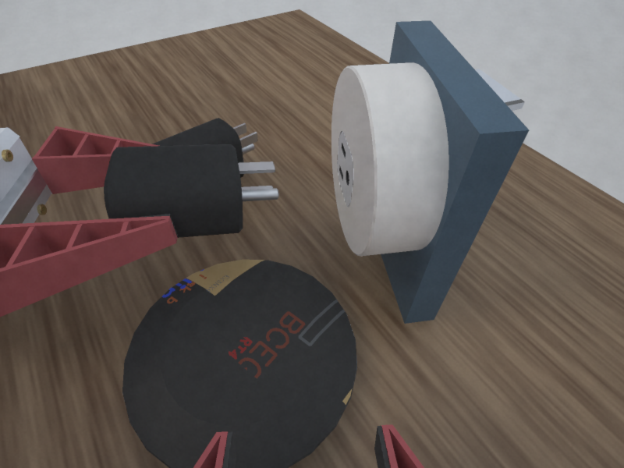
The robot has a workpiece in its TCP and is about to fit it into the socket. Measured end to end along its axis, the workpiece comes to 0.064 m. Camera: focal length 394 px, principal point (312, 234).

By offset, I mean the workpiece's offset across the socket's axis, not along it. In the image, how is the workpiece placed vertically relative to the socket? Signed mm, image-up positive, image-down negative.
-5 mm

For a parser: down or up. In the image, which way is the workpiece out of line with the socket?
down

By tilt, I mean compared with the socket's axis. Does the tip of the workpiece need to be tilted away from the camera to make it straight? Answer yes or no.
no

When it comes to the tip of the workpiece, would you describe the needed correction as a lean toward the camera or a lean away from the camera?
Toward

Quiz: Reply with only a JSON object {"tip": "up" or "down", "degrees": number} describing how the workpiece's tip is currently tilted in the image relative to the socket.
{"tip": "down", "degrees": 2}

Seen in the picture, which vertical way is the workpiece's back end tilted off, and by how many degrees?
Up, 2°

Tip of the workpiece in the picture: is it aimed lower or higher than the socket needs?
lower
